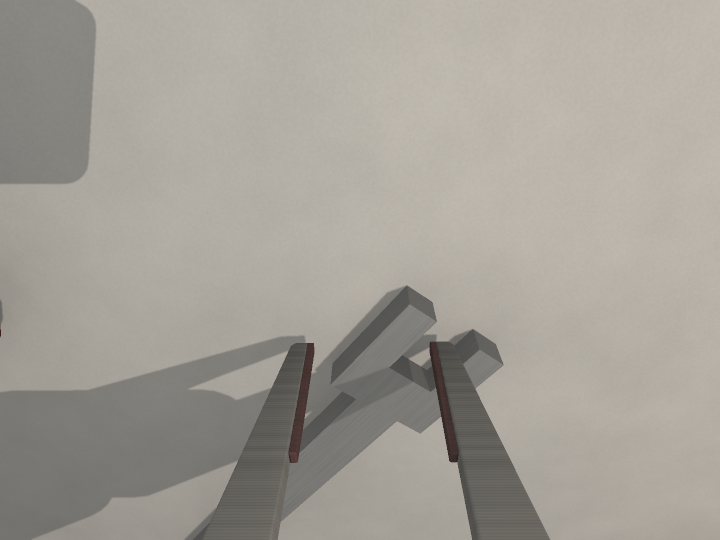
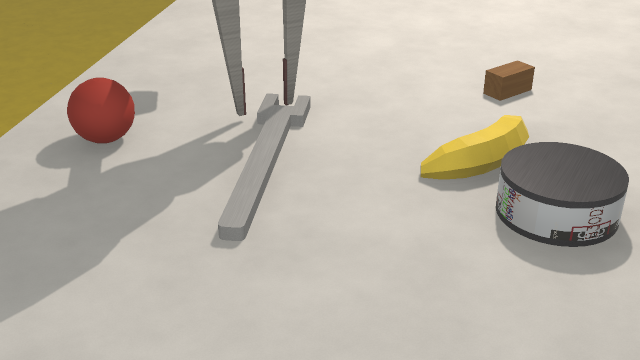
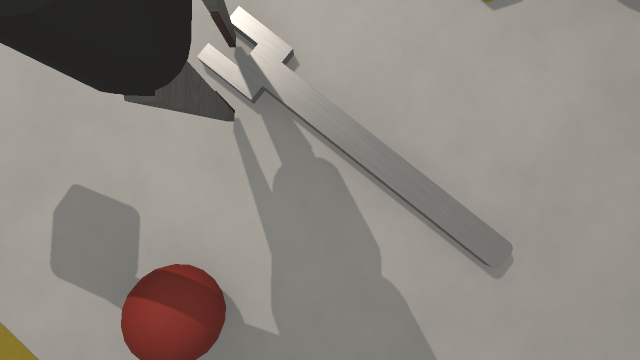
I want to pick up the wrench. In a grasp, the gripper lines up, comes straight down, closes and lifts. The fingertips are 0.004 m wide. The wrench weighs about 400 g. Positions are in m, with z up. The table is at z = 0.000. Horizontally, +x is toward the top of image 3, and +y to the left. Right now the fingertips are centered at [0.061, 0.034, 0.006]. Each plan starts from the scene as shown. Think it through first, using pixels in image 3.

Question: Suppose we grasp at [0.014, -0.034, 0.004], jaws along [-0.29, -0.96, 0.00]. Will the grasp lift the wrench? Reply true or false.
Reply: Open fingertips: [310, 145] and [370, 164]
Their height above the table: 0.004 m
Way in: a finger hits the wrench at [372, 166].
Answer: false

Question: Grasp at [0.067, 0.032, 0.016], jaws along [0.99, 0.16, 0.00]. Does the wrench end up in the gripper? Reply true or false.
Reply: Open fingertips: [227, 31] and [237, 95]
Their height above the table: 0.016 m
Way in: clear.
Between the pads: nothing. They close 0.006 m short of it.
Answer: false
